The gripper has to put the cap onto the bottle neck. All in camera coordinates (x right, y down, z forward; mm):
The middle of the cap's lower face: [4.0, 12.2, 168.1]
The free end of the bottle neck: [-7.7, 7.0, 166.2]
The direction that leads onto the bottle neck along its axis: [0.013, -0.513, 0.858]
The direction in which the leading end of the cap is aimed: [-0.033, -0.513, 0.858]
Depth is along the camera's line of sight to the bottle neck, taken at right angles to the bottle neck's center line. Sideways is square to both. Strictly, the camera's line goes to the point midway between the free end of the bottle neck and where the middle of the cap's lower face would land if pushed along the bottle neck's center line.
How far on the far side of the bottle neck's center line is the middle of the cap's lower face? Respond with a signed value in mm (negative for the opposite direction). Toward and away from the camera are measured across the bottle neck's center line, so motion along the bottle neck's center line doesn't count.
5.0

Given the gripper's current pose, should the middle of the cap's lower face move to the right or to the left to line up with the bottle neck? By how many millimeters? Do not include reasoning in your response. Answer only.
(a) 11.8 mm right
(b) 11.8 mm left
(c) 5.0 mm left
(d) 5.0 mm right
b

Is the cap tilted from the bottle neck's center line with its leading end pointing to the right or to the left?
left
